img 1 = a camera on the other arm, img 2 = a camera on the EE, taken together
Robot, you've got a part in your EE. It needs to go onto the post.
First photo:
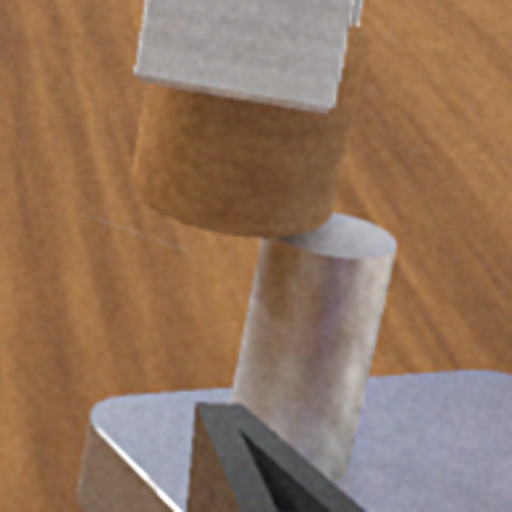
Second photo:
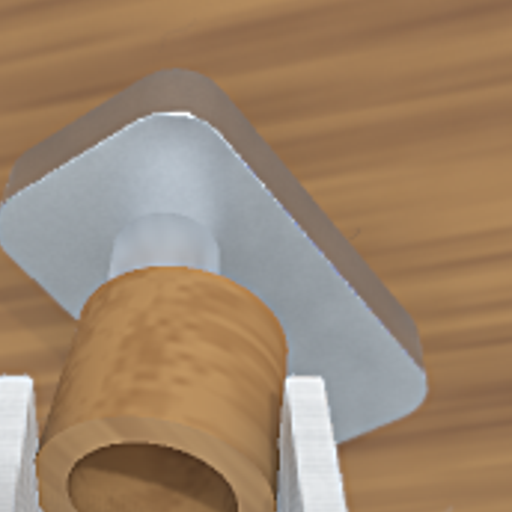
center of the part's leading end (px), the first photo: (231, 194)
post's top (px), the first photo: (330, 233)
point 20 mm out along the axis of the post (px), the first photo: (363, 72)
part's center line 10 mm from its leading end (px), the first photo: (246, 118)
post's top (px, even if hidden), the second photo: (149, 408)
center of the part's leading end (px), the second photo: (181, 344)
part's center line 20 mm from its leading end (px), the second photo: (154, 486)
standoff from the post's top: 1.1 mm
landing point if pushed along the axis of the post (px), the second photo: (182, 337)
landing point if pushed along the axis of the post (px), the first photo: (229, 203)
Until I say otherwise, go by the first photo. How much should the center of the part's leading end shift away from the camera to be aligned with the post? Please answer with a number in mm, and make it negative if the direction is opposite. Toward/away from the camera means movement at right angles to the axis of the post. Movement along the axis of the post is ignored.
-4.5
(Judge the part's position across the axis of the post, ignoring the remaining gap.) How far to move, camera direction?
4.5 mm toward the camera.
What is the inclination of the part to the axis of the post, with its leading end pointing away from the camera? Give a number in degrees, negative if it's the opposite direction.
5
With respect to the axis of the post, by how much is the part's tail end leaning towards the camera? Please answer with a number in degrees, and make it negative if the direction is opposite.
5
